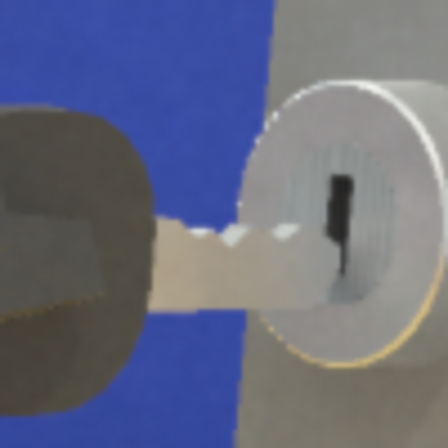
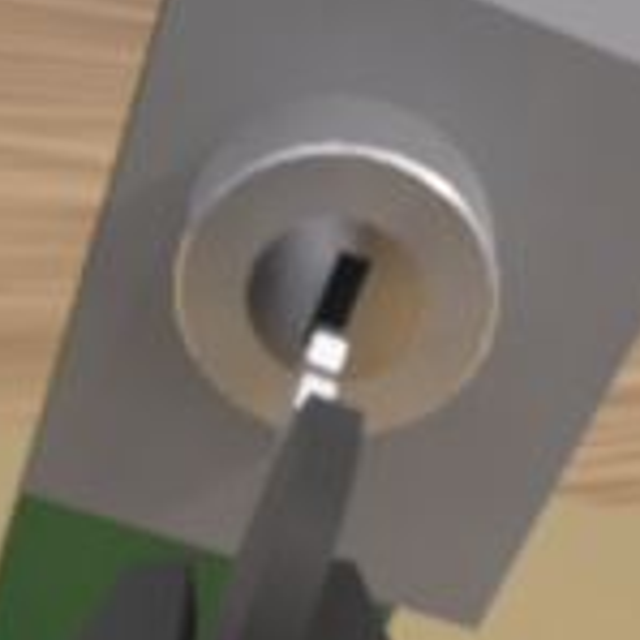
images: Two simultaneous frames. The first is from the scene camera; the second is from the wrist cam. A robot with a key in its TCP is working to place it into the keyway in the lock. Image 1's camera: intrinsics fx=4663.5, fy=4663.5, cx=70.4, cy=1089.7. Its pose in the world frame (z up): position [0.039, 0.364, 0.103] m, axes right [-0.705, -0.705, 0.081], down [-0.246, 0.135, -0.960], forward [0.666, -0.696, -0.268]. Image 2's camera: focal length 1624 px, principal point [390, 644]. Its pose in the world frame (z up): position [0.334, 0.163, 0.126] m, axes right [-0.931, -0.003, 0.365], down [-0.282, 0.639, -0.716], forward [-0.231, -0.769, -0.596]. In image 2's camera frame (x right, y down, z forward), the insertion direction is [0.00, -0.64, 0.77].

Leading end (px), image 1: [331, 260]
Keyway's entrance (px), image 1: [338, 224]
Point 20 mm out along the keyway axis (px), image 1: [183, 225]
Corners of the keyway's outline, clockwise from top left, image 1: [331, 173], [354, 176], [345, 275], [321, 271]
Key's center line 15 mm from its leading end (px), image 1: [205, 260]
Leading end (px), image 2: [325, 341]
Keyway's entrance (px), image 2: [336, 302]
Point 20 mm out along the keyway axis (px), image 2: [328, 442]
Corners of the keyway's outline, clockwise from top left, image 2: [339, 248], [373, 260], [334, 354], [301, 342]
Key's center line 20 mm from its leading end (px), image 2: [291, 476]
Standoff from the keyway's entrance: 1 mm
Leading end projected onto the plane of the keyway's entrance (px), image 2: [325, 336]
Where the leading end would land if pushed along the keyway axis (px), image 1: [336, 260]
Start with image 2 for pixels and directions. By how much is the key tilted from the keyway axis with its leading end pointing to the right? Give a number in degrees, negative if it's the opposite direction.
4.9
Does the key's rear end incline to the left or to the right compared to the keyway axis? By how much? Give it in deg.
4.9 degrees left
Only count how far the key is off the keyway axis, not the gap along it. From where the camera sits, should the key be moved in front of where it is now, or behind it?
in front
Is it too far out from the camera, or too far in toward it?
Too far out from the camera, 3 mm.
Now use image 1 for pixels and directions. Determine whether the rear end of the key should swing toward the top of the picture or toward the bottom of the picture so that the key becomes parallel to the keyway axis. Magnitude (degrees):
0.5 degrees down
